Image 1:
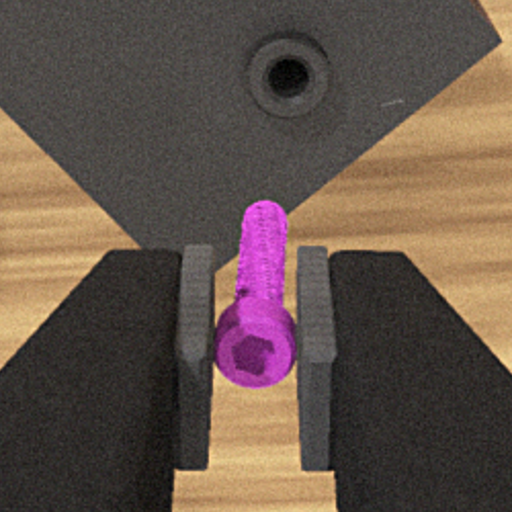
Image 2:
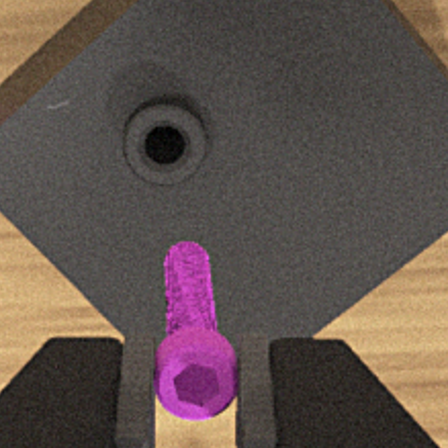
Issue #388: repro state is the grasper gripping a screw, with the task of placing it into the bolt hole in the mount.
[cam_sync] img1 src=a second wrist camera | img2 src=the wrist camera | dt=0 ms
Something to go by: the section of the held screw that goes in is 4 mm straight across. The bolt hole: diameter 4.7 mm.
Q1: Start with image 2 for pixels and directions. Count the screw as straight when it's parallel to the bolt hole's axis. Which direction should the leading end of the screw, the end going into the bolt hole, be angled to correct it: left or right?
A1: right

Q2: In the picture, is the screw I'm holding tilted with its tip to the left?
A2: Yes

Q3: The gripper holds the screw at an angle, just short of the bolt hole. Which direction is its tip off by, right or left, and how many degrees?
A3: Left, 2 degrees

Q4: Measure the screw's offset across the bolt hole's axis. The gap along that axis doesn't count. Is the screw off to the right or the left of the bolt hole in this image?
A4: The right

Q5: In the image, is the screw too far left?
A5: No

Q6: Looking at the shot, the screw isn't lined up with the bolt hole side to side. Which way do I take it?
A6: Left

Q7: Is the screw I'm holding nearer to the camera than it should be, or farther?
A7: It's nearer than it should be.

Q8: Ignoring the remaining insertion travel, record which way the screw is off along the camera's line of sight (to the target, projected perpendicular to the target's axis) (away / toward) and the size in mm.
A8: Toward, 1.1 mm

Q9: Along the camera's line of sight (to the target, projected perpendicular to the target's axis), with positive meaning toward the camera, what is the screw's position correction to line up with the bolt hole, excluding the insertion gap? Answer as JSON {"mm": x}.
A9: {"mm": -1.1}
